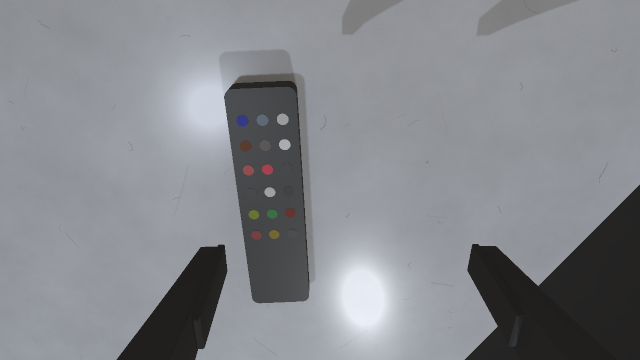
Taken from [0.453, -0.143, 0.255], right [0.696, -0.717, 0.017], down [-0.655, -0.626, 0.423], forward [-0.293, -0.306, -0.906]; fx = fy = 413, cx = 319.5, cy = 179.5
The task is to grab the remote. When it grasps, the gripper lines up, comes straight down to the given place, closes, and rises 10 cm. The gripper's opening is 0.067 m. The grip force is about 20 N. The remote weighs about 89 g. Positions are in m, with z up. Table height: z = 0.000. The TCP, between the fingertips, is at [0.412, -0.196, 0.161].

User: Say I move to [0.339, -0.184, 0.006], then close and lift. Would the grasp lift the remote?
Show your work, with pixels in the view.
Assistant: Open fingertips: [185, 173] and [287, 173]
Their height above the table: 0.006 m
Way in: a finger hits the remote at [287, 185].
Answer: No

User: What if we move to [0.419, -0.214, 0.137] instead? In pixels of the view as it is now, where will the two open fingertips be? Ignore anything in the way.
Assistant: [296, 230] and [494, 229]

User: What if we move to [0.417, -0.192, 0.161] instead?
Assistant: [226, 237] and [474, 236]

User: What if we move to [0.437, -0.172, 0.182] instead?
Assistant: [188, 168] and [535, 168]

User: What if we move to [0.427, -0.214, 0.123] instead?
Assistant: [311, 196] and [495, 195]

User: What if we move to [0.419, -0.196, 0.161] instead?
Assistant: [243, 241] and [490, 240]

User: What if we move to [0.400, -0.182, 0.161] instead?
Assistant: [157, 253] and [402, 252]

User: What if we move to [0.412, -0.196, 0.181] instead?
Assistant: [209, 309] and [498, 307]
